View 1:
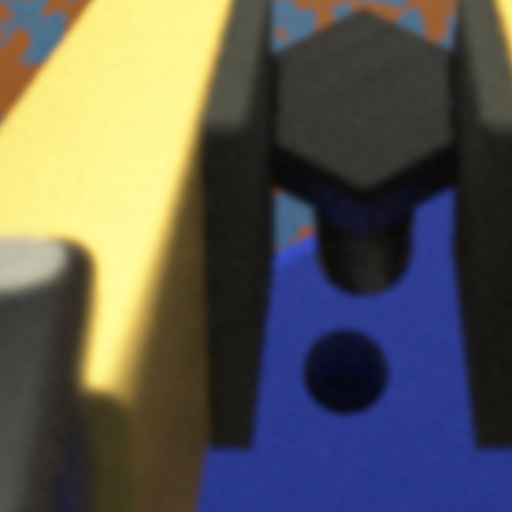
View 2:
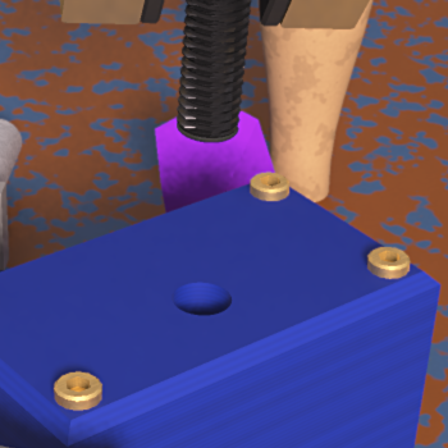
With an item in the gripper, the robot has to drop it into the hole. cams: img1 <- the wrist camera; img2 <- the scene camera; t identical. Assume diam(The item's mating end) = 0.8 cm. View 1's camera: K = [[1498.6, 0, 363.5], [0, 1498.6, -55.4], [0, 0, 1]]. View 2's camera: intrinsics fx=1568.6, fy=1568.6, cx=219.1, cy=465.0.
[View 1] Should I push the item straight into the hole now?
Not yet. Tilt the item's rear end 2° right, pivoting on its tip. Shift the item 0.6 mm left and 1.8 mm towards the camera. Then push it straight in.
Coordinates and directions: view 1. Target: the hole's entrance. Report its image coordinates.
(345, 371)
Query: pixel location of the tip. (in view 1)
(363, 251)
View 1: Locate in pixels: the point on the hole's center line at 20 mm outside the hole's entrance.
(352, 299)
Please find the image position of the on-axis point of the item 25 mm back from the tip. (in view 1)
(363, 114)
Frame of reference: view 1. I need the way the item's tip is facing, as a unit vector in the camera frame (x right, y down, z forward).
[0.00, 0.53, 0.85]
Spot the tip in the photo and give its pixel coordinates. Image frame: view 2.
(207, 129)
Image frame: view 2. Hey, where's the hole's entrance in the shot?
(201, 298)
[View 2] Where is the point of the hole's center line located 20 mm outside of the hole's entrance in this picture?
(208, 167)
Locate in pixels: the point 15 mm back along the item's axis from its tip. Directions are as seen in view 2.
(217, 14)
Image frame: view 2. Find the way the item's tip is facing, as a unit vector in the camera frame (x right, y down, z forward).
[-0.09, 0.78, 0.62]
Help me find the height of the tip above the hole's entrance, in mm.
26.3 mm
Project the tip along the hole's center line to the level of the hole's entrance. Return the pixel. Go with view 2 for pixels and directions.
(198, 306)
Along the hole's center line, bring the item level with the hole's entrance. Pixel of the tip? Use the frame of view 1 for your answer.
(353, 353)
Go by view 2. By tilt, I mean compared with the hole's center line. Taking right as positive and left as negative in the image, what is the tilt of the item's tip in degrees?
-2°
